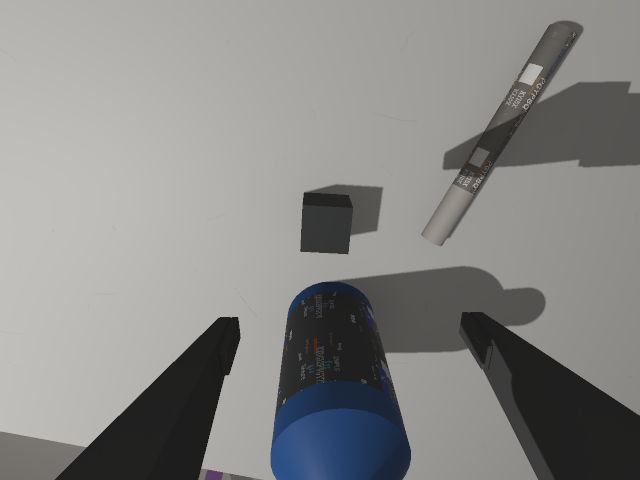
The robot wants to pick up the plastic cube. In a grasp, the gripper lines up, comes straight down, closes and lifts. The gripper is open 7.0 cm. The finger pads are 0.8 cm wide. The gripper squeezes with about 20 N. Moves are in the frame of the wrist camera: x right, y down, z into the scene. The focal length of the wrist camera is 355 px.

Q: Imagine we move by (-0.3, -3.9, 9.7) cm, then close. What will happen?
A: The fingers miss it, and close on air.

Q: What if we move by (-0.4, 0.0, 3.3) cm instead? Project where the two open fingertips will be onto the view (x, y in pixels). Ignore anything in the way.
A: (249, 306) and (419, 303)

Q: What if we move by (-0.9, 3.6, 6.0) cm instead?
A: (249, 371) and (393, 368)
